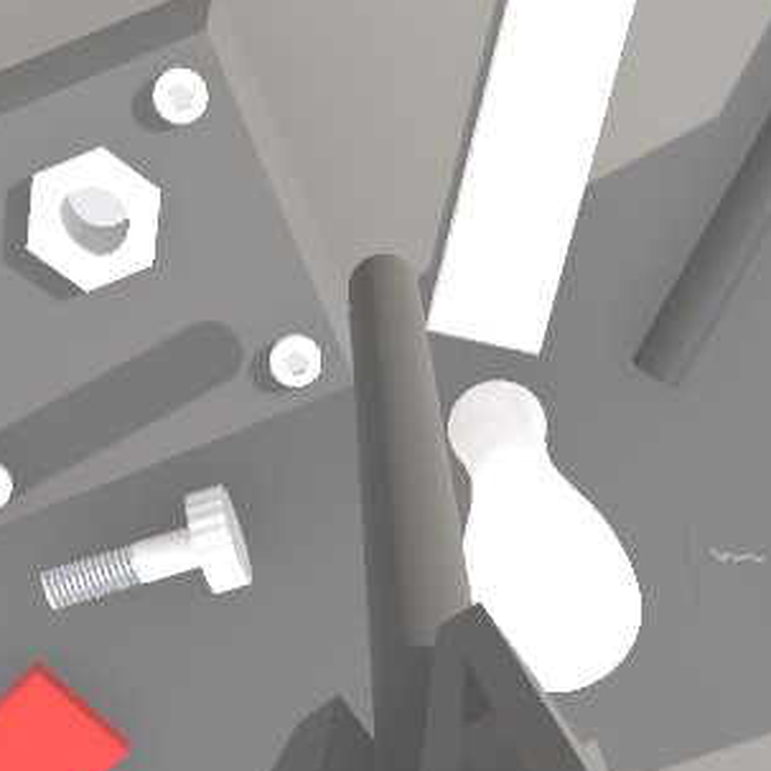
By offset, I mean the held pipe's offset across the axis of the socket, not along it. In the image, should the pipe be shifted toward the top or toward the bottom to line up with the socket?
Toward the top
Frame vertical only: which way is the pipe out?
Toward the bottom
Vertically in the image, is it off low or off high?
Low
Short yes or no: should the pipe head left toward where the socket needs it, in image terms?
Yes
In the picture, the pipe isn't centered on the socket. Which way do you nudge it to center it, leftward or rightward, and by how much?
Leftward, 32.5 mm
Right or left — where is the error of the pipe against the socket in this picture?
Right
